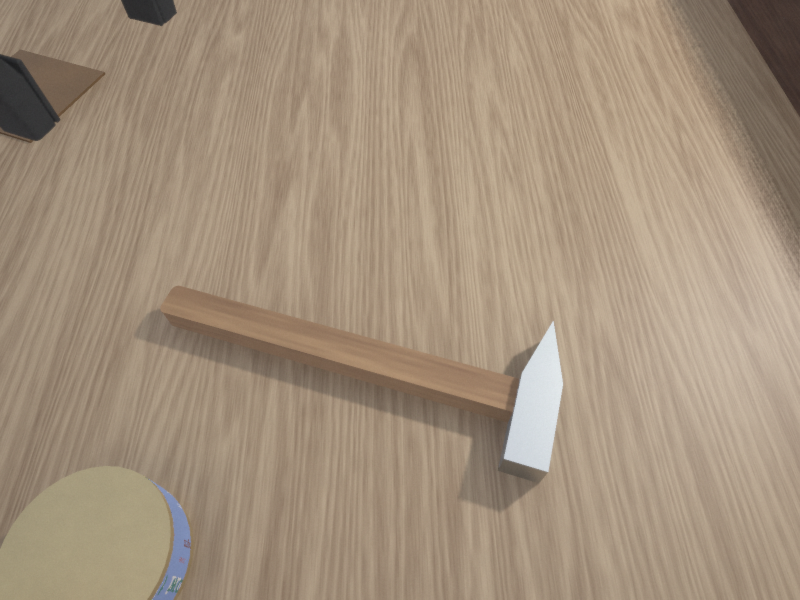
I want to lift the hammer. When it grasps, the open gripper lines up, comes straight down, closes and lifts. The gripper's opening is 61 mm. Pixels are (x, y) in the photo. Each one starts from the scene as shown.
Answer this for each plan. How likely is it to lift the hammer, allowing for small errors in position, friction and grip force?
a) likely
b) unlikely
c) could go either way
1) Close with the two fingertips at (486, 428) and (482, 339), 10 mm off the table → c
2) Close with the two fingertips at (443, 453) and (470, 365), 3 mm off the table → a
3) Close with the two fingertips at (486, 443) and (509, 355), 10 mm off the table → a
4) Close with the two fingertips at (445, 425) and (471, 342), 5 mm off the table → a
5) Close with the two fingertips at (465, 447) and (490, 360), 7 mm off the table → a
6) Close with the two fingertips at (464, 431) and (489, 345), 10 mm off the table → a
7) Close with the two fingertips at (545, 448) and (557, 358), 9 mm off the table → b
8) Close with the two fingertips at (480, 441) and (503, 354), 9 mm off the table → a
